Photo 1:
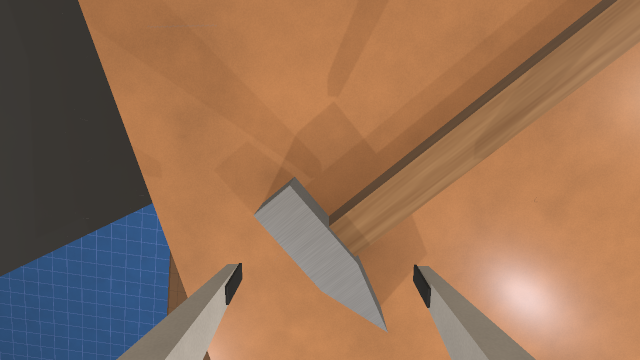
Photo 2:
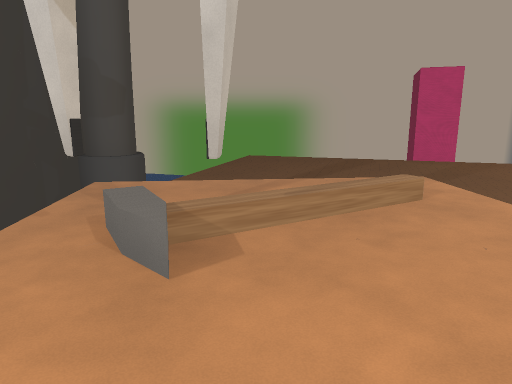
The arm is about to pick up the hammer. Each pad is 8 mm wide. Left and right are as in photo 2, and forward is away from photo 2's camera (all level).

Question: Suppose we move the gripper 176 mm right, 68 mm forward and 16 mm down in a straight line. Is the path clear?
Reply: Yes.
